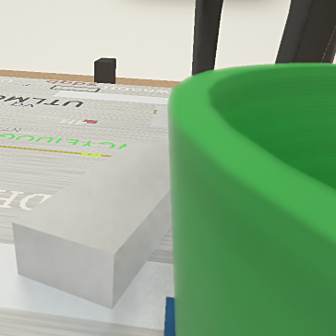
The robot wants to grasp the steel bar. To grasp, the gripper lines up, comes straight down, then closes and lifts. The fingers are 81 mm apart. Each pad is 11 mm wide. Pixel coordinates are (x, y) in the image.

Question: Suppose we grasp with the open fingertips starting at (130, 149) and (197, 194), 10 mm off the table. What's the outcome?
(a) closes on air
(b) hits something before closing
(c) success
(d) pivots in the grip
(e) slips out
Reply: e
